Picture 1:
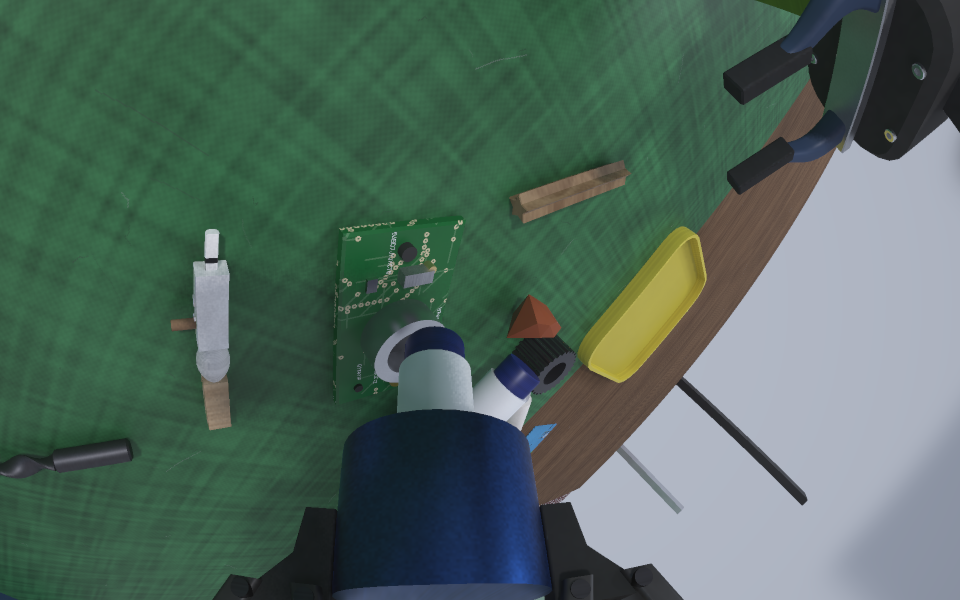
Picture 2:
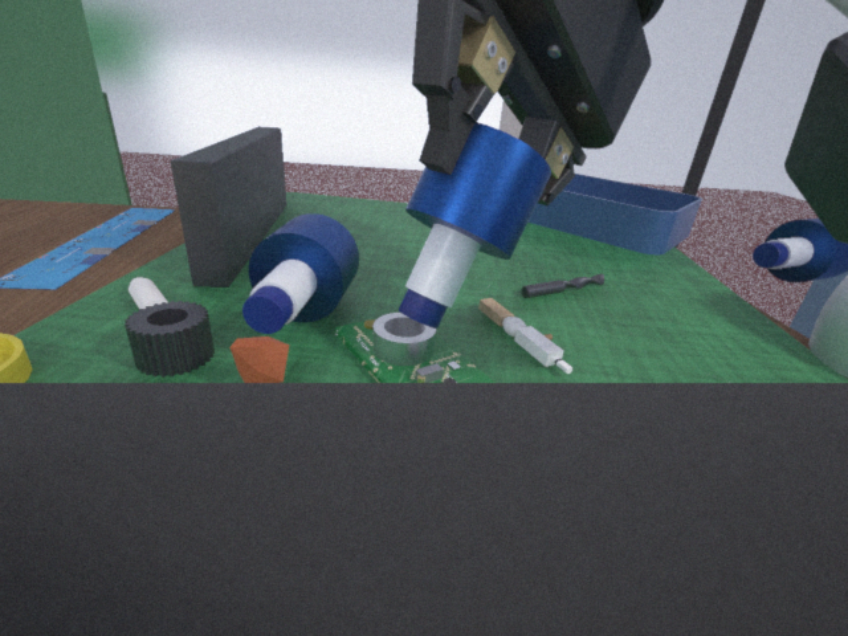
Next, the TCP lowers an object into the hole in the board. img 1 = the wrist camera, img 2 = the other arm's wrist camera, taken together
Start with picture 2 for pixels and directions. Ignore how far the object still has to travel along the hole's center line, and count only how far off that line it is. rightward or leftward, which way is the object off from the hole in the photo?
rightward
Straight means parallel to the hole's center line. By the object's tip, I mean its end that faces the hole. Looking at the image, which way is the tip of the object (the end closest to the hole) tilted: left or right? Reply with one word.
left
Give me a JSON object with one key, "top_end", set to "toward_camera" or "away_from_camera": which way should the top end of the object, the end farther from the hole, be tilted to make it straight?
{"top_end": "toward_camera"}
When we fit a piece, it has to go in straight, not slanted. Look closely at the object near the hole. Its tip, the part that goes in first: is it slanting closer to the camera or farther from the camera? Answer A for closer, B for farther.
A
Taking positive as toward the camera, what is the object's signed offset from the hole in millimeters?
+10.3 mm
